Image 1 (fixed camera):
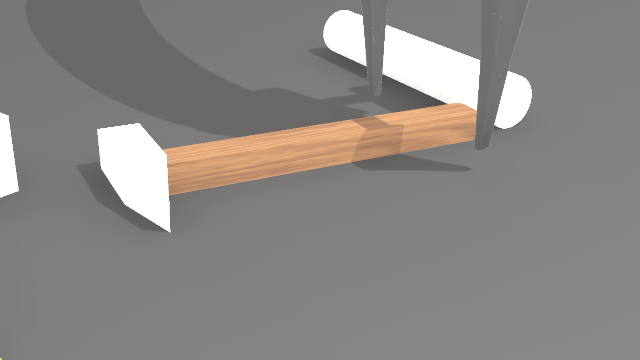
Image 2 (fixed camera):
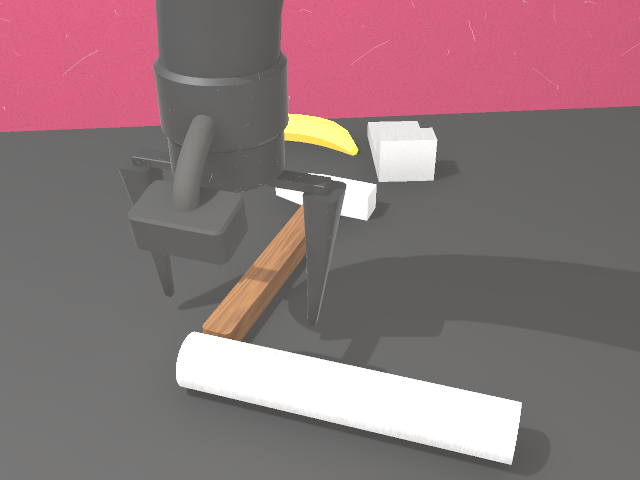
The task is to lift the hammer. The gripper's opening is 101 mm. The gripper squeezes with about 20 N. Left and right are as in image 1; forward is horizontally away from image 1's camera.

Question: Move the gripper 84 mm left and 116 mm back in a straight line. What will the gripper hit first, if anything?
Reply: The hammer
